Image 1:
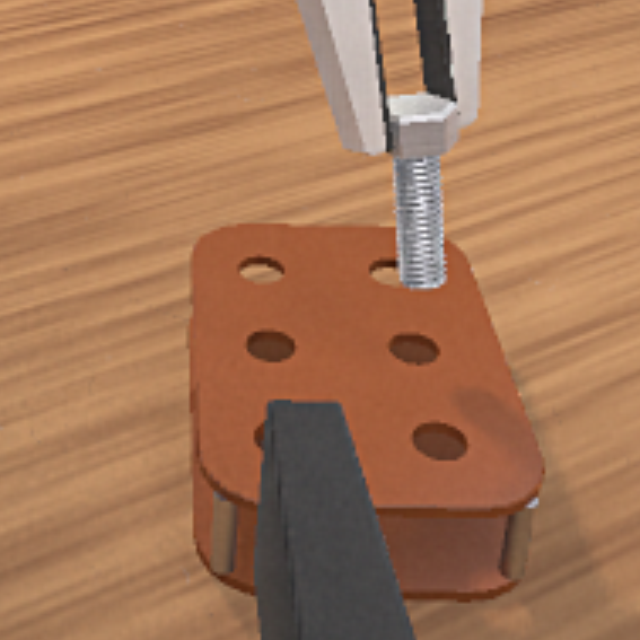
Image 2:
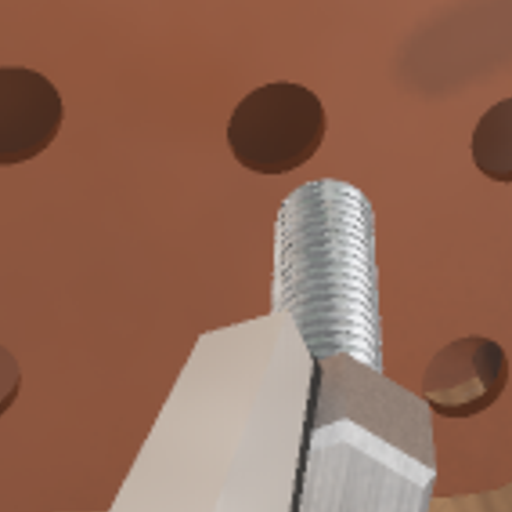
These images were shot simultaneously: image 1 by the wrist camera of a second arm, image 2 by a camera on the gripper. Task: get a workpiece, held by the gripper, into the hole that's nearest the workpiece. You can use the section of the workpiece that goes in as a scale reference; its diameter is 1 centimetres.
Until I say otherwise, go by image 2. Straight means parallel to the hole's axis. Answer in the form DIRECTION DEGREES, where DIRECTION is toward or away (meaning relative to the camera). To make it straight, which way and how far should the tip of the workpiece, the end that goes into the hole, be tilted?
away 2
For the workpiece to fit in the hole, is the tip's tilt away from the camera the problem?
No
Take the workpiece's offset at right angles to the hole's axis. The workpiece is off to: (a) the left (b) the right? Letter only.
b
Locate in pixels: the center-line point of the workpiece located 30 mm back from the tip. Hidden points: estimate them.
(326, 434)
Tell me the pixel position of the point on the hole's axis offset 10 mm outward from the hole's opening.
(292, 169)
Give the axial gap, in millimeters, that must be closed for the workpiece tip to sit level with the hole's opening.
19.4 mm
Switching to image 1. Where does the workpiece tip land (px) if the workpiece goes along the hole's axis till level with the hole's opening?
(412, 353)
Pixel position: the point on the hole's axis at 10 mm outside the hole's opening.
(418, 311)
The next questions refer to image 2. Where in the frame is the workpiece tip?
(324, 218)
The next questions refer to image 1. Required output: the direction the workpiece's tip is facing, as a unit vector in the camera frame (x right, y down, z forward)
[0.10, 0.96, 0.27]
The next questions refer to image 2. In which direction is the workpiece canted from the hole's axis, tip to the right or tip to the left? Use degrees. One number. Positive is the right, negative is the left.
+12
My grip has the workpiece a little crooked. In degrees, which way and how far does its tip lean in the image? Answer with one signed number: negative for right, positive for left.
-12°
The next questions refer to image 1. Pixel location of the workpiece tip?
(422, 280)
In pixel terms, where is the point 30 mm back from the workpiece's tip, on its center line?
(415, 148)
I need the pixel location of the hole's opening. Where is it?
(413, 348)
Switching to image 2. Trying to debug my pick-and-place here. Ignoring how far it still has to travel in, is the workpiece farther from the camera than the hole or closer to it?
Farther
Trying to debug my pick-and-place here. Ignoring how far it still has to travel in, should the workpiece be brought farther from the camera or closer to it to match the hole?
Closer
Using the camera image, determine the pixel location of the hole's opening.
(277, 128)
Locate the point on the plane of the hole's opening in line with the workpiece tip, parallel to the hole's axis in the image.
(292, 133)
